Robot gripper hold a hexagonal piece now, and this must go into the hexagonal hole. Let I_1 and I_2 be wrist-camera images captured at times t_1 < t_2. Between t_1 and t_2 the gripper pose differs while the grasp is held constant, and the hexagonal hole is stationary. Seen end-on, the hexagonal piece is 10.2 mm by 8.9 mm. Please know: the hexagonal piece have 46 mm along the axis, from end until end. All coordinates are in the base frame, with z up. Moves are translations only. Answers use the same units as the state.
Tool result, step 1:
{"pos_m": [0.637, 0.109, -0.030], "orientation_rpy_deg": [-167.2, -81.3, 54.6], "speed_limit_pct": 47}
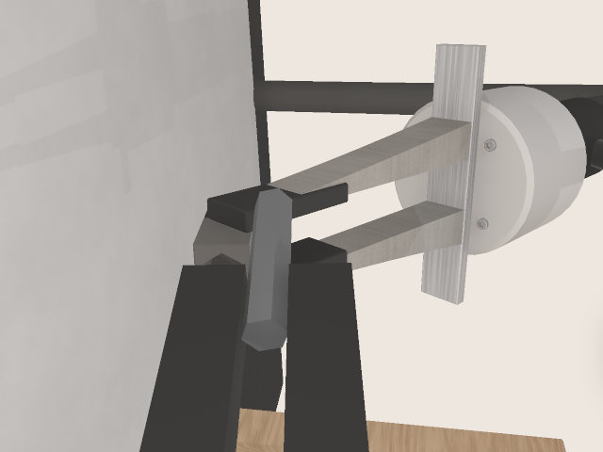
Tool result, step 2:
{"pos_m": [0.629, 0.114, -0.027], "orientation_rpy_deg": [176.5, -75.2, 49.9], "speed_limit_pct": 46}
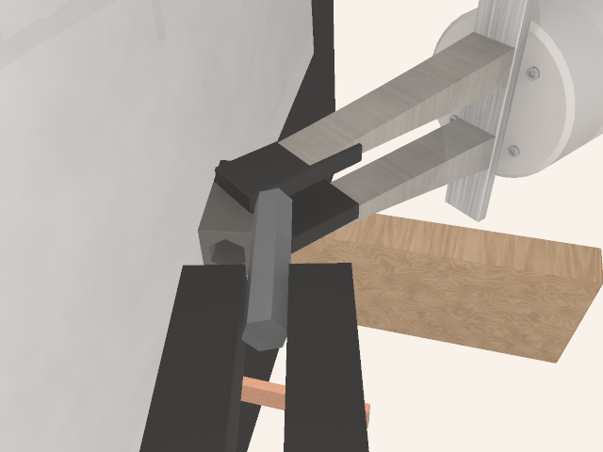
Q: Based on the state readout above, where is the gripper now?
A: [0.629, 0.114, -0.027]
